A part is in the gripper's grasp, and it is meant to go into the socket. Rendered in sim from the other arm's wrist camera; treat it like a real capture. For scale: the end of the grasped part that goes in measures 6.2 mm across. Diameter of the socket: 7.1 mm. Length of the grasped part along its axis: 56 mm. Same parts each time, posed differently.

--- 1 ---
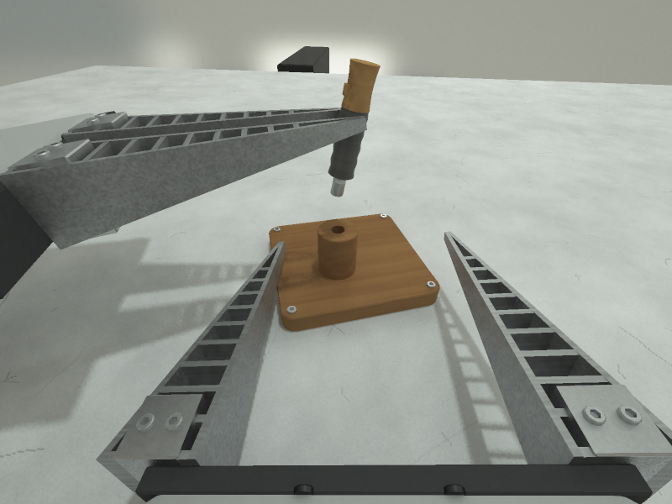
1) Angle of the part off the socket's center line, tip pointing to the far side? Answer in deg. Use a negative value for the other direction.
-0.8
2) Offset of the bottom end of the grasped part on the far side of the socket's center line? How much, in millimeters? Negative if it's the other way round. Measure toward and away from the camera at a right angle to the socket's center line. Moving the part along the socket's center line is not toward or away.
1.3
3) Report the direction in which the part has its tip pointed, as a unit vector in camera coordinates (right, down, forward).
[-0.20, 0.79, 0.59]

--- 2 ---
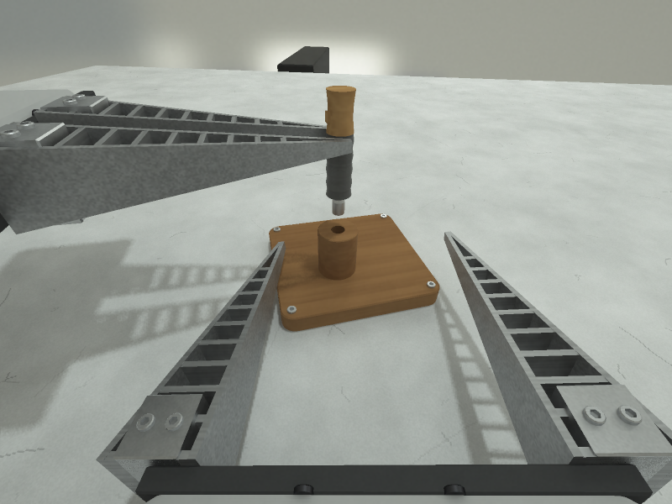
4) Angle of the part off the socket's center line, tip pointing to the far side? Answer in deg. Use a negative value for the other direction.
0.0
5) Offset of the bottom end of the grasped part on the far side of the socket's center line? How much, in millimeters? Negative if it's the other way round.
0.0
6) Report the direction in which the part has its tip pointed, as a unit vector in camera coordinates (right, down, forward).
[-0.02, 0.79, 0.61]

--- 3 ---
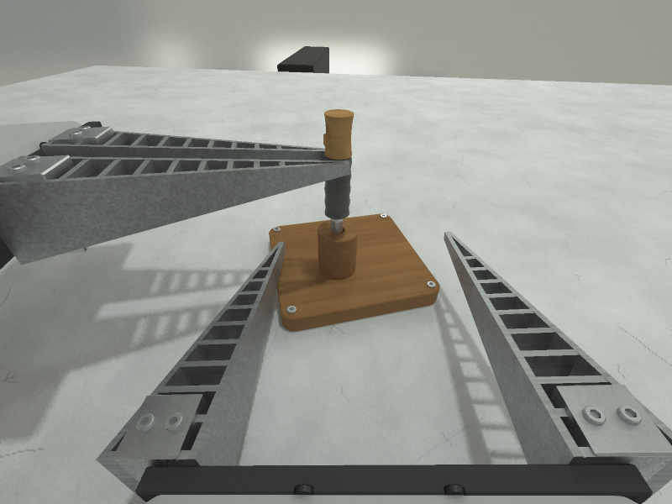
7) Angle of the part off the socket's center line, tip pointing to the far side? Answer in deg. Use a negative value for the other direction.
0.0
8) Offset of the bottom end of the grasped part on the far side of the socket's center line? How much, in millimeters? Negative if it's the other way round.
-3.7
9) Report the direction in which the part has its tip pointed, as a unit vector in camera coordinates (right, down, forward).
[-0.02, 0.79, 0.61]

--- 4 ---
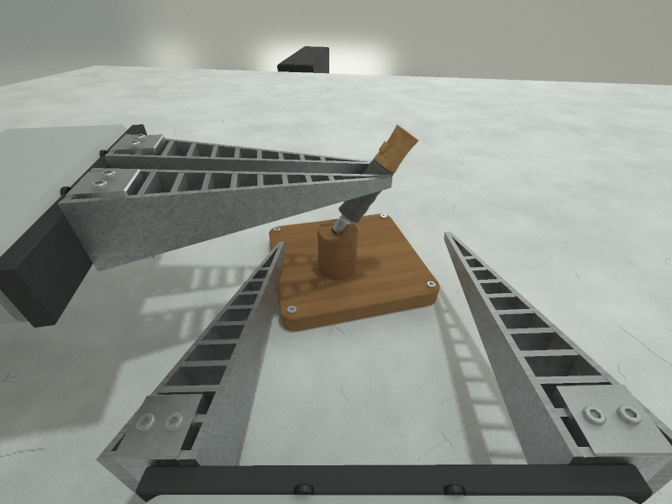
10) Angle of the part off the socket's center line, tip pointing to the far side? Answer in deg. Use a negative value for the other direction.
-8.0
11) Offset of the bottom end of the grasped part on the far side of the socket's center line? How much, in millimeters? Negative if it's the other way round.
-3.5
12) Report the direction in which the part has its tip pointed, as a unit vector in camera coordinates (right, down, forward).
[-0.54, 0.73, 0.42]
